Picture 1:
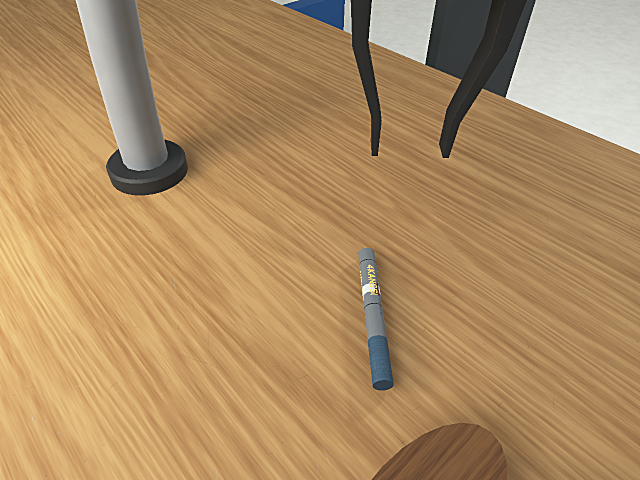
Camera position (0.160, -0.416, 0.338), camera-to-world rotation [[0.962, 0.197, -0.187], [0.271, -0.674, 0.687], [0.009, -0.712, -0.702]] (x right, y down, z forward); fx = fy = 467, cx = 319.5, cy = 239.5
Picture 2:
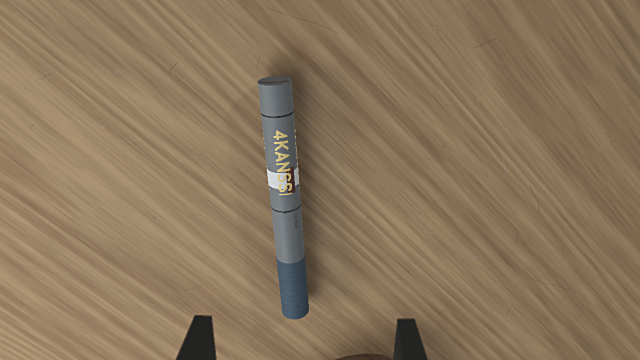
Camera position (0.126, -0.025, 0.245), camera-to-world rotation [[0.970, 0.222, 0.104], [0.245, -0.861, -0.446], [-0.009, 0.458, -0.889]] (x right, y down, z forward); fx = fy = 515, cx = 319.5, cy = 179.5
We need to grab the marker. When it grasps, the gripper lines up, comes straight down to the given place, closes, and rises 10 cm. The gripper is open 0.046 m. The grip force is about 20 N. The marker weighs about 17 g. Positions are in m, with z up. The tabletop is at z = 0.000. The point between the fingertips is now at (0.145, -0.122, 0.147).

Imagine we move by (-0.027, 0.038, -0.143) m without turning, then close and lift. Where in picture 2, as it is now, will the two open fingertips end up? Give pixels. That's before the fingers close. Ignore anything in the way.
(227, 46) and (326, 48)

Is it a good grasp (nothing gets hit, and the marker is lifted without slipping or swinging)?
No

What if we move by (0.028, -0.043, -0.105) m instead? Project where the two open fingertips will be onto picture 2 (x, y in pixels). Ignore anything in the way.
(300, 256) and (396, 258)

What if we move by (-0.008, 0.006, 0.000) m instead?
(188, 319) and (372, 322)
